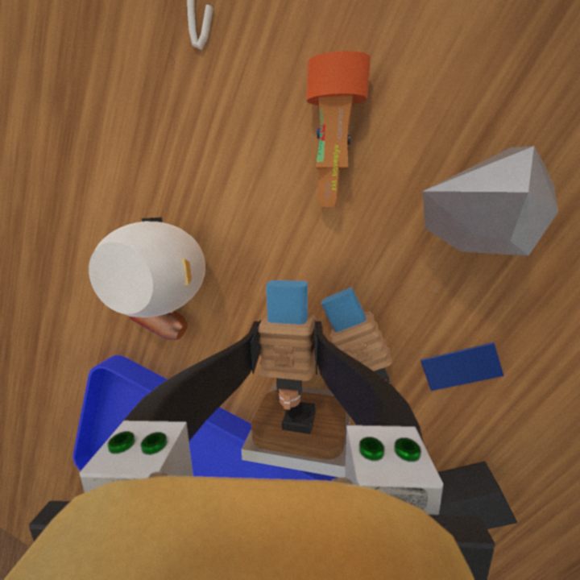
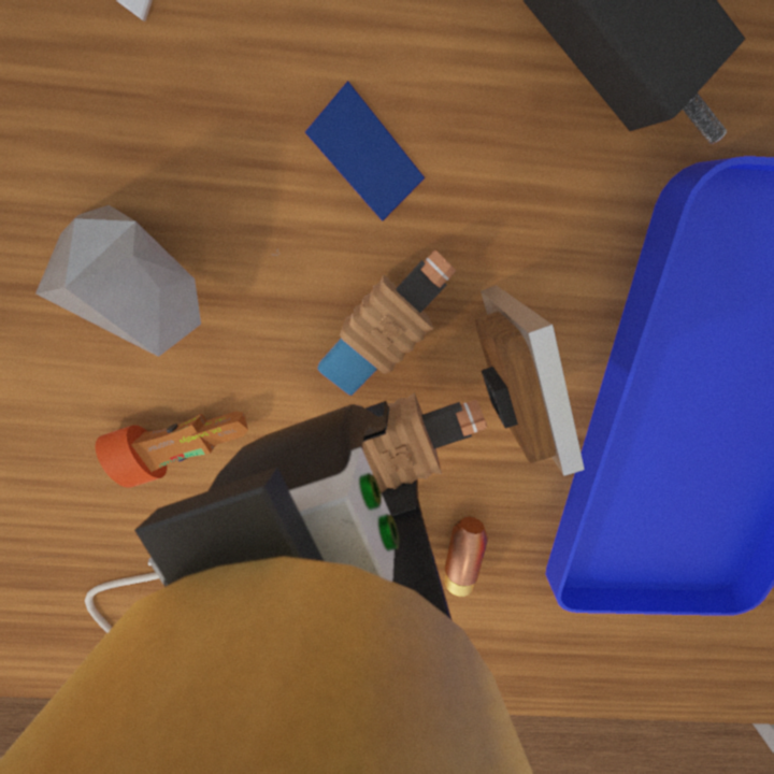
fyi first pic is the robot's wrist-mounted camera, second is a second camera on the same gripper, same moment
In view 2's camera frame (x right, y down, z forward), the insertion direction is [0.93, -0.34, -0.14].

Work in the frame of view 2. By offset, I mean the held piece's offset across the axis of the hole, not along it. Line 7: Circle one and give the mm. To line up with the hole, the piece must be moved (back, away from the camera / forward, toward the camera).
Forward, toward the camera, 4.9 mm
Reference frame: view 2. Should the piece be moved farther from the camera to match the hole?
No
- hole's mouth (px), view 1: x=299, y=412
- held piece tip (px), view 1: x=289, y=401
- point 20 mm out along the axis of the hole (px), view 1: x=299, y=383
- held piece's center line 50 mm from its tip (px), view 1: x=288, y=324
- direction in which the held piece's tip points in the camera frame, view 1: [0.02, 0.96, 0.27]
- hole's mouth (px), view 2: x=492, y=398
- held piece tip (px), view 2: x=481, y=413
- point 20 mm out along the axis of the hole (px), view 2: x=444, y=414
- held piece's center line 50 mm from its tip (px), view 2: x=369, y=451
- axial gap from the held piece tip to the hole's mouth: 5.7 mm
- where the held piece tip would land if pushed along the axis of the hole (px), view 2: x=495, y=409
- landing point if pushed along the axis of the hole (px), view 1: x=289, y=408
